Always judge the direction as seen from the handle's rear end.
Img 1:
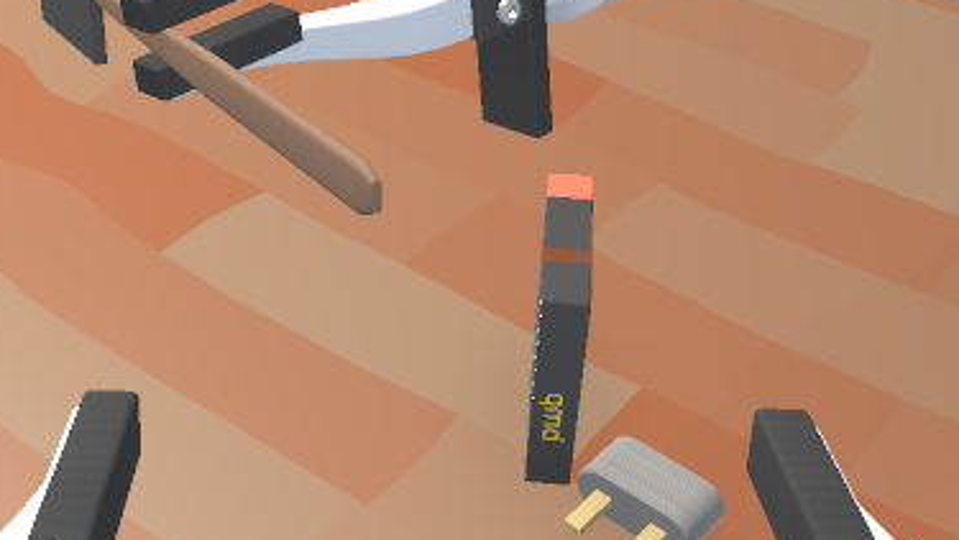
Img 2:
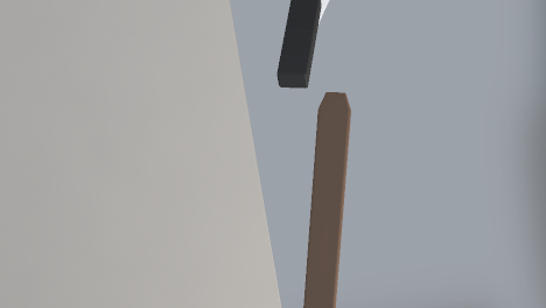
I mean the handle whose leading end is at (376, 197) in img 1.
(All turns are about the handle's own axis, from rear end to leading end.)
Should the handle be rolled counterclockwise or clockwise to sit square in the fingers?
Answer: Clockwise
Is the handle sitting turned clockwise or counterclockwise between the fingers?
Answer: Counterclockwise
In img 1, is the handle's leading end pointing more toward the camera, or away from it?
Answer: Toward
